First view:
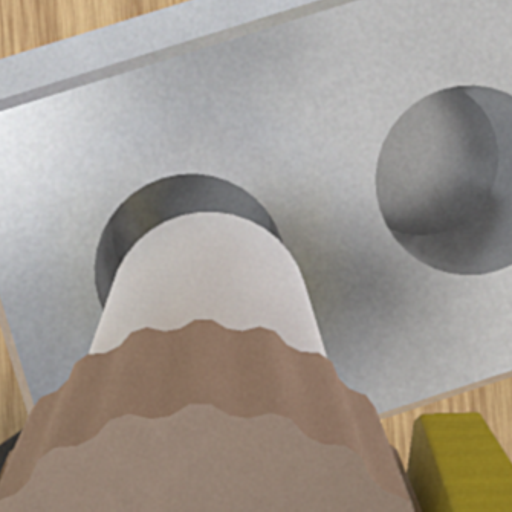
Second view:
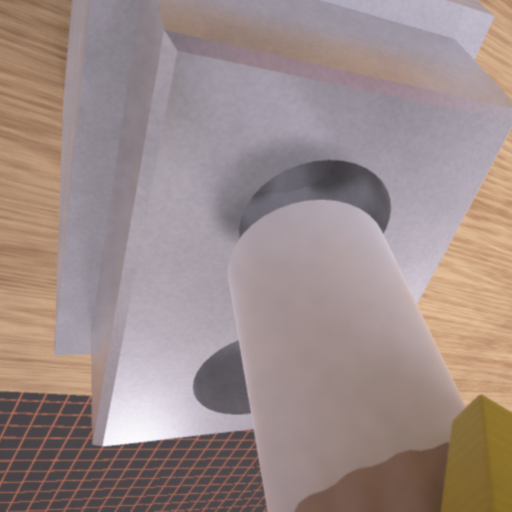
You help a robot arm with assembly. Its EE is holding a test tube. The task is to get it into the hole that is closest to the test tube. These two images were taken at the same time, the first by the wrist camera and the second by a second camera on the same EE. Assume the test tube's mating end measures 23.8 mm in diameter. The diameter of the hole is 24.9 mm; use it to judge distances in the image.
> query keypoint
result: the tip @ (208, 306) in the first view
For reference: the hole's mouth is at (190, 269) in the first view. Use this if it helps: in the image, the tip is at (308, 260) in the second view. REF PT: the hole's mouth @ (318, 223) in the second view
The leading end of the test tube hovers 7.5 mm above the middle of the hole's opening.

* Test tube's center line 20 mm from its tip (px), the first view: (207, 378)
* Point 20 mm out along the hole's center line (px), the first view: (190, 316)
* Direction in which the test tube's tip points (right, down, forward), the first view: [-0.01, -0.06, 1.00]
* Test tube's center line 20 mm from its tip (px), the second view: (340, 359)
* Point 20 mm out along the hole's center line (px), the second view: (355, 314)
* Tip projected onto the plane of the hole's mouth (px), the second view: (297, 228)
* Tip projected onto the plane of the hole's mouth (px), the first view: (207, 289)
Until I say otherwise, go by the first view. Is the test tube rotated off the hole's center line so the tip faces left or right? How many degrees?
1.4° right
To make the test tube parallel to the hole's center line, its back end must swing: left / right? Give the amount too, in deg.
1.4° right
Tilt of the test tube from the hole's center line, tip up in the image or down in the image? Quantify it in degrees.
3.8° up
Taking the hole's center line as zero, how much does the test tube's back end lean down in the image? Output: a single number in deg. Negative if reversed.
3.8
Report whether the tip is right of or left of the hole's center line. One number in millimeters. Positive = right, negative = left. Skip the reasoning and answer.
2
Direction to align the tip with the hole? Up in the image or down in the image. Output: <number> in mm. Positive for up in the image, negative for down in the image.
3
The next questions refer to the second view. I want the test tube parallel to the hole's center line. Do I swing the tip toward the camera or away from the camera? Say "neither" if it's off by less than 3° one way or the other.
Toward
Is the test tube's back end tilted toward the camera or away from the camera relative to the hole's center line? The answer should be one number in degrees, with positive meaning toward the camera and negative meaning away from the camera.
3.8
